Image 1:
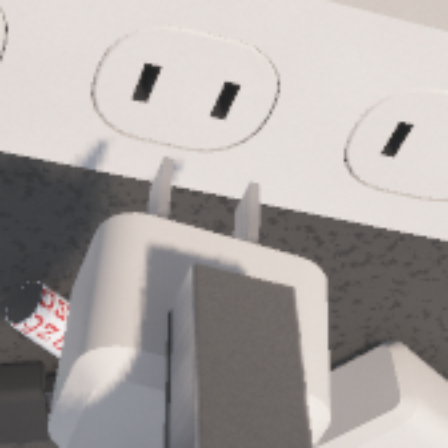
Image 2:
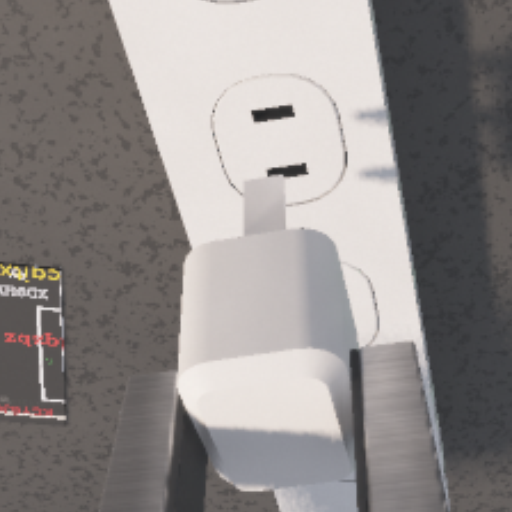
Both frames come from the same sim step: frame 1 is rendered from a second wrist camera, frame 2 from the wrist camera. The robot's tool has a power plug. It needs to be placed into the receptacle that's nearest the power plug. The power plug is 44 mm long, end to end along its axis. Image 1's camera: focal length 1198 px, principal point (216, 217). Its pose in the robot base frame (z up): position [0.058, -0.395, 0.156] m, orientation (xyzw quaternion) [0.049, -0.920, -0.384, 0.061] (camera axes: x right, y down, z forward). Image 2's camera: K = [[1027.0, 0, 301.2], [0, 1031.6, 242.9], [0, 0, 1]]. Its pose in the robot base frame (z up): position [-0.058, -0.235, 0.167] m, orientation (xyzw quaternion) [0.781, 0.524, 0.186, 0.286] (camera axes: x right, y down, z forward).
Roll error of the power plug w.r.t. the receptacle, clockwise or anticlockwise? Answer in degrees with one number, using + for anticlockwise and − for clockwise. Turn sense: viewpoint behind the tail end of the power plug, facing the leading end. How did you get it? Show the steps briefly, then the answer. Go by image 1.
Across its leading end, its midline runs from (157, 169) to (252, 197)
Matched to the receptacle, that would run from (157, 169) to (252, 197)
So it's rolled about 0°
Final answer: 0
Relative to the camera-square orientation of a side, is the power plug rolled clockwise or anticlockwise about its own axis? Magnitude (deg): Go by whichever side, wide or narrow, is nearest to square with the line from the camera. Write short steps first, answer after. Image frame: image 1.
Across its leading end, its midline runs from (157, 169) to (252, 197)
Square to the camera, that would run from (155, 179) to (255, 187)
So it's rolled about 16° clockwise
Final answer: 16 deg clockwise
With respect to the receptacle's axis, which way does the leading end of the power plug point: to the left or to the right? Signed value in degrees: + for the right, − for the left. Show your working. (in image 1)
Leading end at (205, 183)
10 mm back along its center line: (201, 233)
If it were straight, that would be at (210, 234)
The difference has a component of 8.8 px to the left
At about 7.41 px/mm, that's 8.8 / 7.41 = 1.2 mm
Its tail end leans asin(1.2 / 10) = 7° that way, so its leading end points to the right
Final answer: 7
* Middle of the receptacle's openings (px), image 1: (186, 92)
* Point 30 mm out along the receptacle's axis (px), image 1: (199, 233)
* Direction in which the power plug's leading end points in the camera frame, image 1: [0.05, -0.70, 0.71]
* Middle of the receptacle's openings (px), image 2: (280, 143)
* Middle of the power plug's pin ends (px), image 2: (272, 207)
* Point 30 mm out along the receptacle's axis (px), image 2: (275, 252)
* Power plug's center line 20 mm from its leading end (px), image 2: (274, 301)
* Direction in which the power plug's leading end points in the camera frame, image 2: [-0.04, -0.72, 0.69]
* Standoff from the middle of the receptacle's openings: 20.3 mm
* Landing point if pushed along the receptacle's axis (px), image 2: (276, 137)
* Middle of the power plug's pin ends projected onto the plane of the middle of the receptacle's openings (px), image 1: (196, 92)
